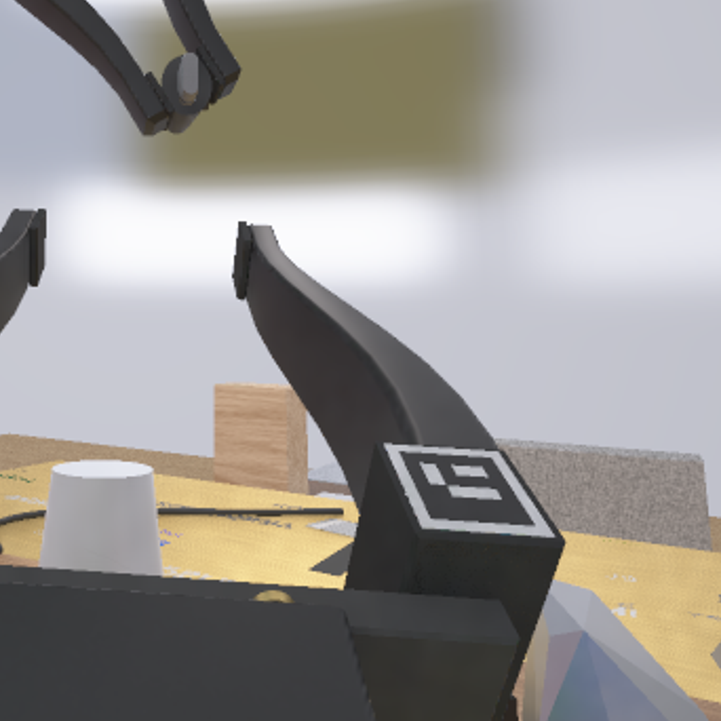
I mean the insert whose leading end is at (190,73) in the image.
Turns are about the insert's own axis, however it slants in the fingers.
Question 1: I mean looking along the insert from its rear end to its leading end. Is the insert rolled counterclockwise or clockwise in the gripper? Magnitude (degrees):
counterclockwise, 31 deg
